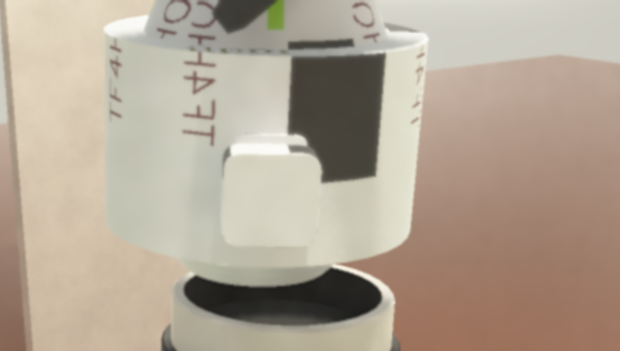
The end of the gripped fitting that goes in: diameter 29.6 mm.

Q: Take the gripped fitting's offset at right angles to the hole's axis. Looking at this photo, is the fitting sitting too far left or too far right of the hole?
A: It's sitting too far left.
